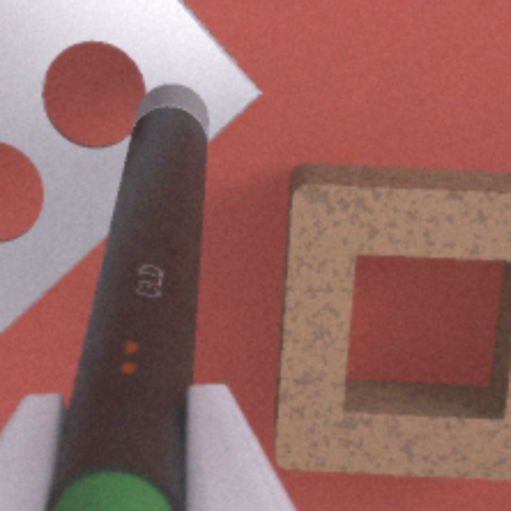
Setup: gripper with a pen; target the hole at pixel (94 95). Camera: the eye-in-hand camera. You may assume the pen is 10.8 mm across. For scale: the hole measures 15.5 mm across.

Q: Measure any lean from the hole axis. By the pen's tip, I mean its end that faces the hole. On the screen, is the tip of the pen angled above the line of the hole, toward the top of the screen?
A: Yes

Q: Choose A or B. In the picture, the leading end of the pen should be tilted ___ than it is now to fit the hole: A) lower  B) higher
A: A

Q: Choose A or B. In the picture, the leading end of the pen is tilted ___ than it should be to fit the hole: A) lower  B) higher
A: B

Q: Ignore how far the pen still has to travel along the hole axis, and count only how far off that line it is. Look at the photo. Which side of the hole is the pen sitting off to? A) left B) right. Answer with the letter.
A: B

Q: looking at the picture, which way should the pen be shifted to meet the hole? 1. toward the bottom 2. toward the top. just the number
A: 2
